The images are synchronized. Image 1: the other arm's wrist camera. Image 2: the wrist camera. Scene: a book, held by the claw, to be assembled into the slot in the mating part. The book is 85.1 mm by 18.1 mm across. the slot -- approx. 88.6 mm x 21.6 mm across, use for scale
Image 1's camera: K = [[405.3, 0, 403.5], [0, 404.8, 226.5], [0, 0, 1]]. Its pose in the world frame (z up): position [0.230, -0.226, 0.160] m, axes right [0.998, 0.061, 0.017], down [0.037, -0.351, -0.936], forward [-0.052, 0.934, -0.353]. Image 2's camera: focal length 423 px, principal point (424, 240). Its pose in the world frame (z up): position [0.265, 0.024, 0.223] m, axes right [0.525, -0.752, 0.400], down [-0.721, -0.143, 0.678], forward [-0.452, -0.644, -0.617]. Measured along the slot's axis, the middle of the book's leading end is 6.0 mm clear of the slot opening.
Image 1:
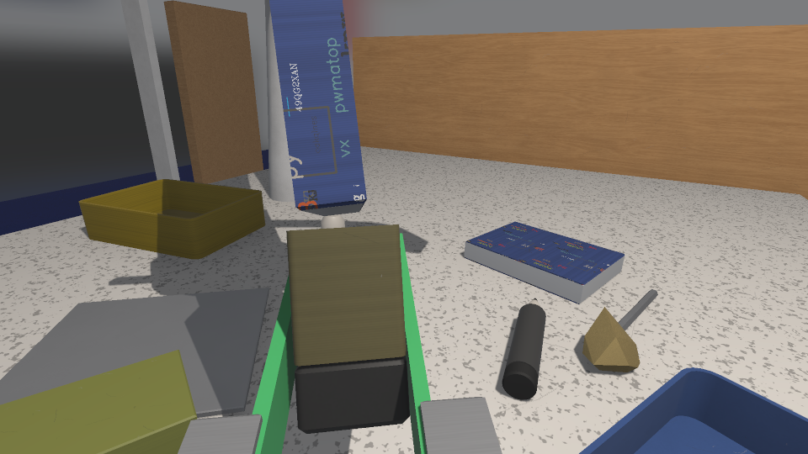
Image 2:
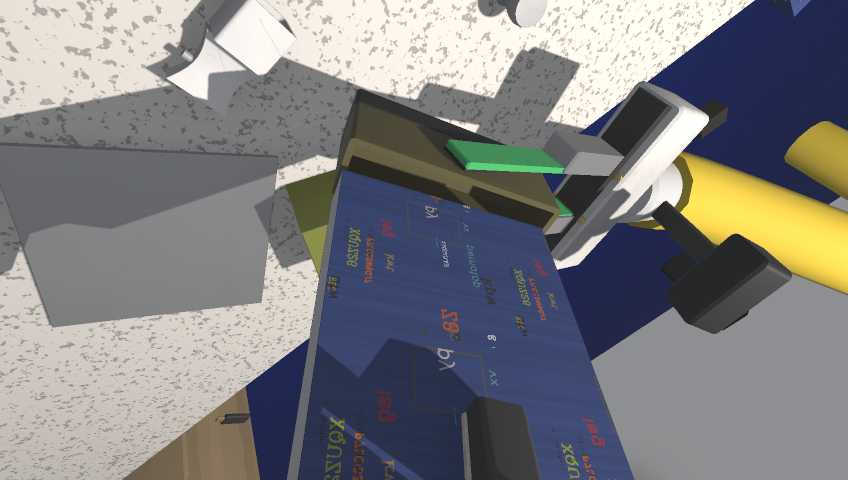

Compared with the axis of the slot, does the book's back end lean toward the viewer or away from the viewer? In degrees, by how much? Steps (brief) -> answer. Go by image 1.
Leading end at (338, 211)
50 mm back along its center line: (320, 72)
If it were straight, that would be at (330, 72)
The difference has a component of 0.6 px toward the viewer
At about 1.08 px/mm, that's 0.6 / 1.08 = 0.6 mm
Its back end leans asin(0.6 / 50) = 1° that way, so its leading end points away from the viewer
So: toward, 1°
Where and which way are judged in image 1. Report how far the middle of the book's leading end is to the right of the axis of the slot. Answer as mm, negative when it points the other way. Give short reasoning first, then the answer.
Leading end at (338, 211), slot at (349, 227)
Gap along the axis ≈ 6.0 mm
Pushed straight in, it lands at (339, 228)
Its miss has a component of 10.4 px to the left
Scale that way ≈ 2.85 px/mm
Offset = 10.4 / 2.85 = 3.6 mm
So: -3.6
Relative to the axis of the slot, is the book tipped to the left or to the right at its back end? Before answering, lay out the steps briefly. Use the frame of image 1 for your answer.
Leading end at (338, 211)
50 mm back along its center line: (320, 72)
If it were straight, that would be at (330, 72)
The difference has a component of 9.4 px to the left
At about 2.84 px/mm, that's 9.4 / 2.84 = 3.3 mm
Its back end leans asin(3.3 / 50) = 4° that way, so its leading end points to the right
So: left
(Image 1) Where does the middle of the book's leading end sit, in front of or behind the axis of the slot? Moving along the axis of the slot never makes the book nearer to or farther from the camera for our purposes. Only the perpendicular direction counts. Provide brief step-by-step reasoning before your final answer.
Image 1: leading end at (338, 211), slot at (349, 227)
Image 2: leading end at (440, 215), slot at (451, 202)
Let g be the gap along the axis, d the offset away from image 1's camera, and s the offset to the right in image 1
s ≈ -3.6 mm
In image 1 it looks 6.0 mm out along the axis: 1.0 g = 6.0
In image 2 it looks -5.4 mm across the axis (right is positive): -0.84 d + 0.54 s = -5.4
Solving: g = 6.0 mm, d = 4.1 mm
So: behind
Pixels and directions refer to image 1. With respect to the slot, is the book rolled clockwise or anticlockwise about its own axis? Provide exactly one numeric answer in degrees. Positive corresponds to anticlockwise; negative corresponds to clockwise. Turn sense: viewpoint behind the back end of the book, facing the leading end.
1
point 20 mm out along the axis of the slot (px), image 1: (346, 170)
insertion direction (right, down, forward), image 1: [0.06, 1.00, 0.00]
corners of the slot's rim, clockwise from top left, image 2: (355, 145), (554, 213), (527, 248), (339, 191)
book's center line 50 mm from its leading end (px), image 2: (453, 318)
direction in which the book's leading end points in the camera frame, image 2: [-0.05, -0.70, 0.71]
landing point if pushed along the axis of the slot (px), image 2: (439, 207)
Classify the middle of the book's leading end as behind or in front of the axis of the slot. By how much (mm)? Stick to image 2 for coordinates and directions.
behind, 1.1 mm
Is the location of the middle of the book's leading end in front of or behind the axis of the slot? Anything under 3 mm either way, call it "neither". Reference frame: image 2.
neither
